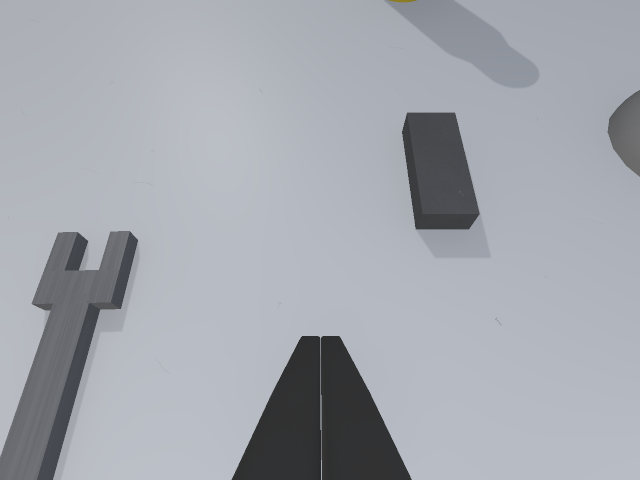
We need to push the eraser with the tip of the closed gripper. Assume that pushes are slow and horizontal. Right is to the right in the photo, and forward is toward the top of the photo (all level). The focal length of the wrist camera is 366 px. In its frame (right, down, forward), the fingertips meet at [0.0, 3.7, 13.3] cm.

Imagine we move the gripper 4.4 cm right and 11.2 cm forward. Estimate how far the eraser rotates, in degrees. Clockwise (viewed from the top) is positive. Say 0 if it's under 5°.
13

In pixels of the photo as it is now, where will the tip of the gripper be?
[406, 119]

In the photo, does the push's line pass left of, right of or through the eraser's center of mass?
Left of it

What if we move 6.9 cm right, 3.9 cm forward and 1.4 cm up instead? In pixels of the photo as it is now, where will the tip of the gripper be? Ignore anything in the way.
[502, 230]

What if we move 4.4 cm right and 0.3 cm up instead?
[444, 340]

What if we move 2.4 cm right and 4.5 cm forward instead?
[377, 233]
